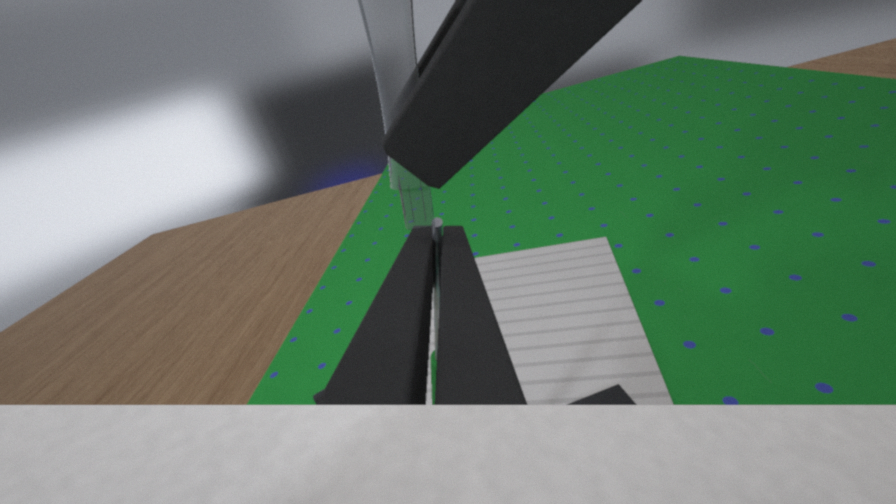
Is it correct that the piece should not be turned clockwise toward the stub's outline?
No
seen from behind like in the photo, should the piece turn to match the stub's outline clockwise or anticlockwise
clockwise
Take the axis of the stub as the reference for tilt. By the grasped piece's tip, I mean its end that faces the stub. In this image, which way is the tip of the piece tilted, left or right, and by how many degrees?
Right, 6 degrees
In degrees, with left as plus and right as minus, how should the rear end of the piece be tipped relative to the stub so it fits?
-6°
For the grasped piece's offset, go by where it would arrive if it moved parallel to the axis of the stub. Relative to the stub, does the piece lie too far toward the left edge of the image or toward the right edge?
It lies too far toward the left edge.
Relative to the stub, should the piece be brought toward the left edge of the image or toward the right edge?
It should be brought toward the right edge.
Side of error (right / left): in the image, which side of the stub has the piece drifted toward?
Left
